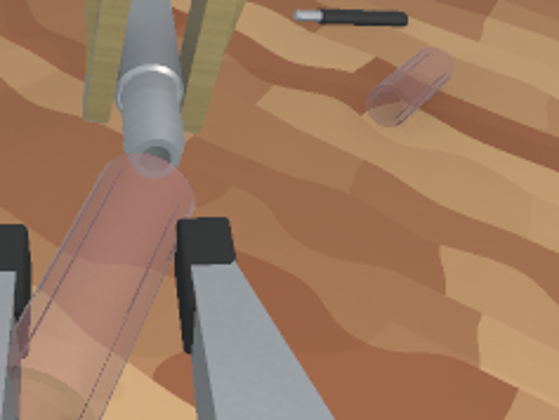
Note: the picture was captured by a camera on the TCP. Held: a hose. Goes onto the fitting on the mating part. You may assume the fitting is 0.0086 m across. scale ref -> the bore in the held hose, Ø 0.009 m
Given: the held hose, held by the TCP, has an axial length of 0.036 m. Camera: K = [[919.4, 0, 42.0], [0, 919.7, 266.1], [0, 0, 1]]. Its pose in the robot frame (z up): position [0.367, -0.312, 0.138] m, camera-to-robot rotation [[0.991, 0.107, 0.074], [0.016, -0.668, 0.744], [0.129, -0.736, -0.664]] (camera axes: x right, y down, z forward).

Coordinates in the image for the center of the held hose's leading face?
(147,191)
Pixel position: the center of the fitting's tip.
(155,158)
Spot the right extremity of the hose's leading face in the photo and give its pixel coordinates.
(195,198)
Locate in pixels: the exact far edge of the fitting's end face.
(157,177)
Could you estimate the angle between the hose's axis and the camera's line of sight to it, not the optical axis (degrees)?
44 degrees
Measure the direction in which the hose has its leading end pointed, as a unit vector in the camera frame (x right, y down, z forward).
[0.39, -0.68, 0.63]
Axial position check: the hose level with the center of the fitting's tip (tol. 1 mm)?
no
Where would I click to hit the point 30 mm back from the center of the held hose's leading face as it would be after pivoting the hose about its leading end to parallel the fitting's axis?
(163,372)
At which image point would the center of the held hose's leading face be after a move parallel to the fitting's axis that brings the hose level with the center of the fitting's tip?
(144,159)
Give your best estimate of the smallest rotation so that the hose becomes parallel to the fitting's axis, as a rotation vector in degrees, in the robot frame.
[-5, -1, 21]
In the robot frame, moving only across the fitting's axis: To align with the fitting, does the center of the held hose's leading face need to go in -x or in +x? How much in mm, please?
+x, 1.4 mm
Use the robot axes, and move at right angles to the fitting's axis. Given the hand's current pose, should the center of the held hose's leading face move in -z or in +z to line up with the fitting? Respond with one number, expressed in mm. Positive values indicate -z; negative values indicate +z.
-0.3
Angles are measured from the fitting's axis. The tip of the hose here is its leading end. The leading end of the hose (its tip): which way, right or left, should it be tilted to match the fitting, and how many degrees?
Left, 21°
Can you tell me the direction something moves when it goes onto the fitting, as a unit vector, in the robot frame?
[0.00, 1.00, 0.05]
